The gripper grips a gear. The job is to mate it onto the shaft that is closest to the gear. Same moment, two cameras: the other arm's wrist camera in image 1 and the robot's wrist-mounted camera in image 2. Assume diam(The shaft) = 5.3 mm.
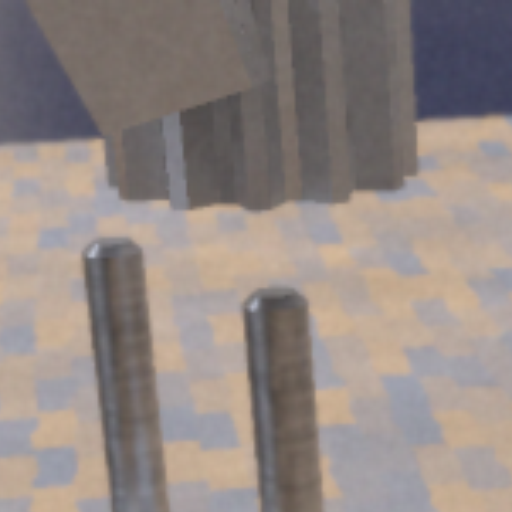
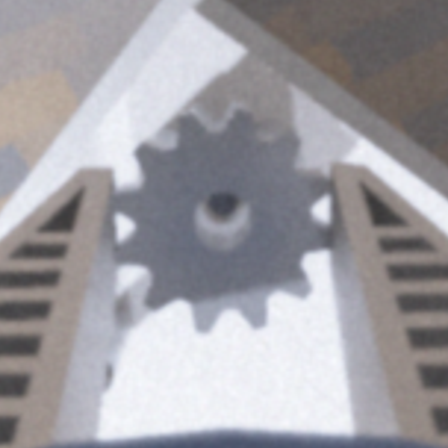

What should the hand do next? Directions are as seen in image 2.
It's lined up and straight, so slide it straight on.
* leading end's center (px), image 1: [264, 179]
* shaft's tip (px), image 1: [274, 291]
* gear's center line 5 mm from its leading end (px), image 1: [259, 113]
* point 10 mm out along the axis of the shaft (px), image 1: [263, 163]
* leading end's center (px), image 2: [222, 209]
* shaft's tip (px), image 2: [222, 202]
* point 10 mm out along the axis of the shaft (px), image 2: [222, 209]
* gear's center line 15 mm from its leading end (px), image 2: [223, 220]
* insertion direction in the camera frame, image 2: [-0.04, 0.00, 1.00]
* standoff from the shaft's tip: 8.7 mm
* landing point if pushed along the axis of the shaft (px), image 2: [222, 203]
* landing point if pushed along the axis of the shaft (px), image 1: [273, 291]
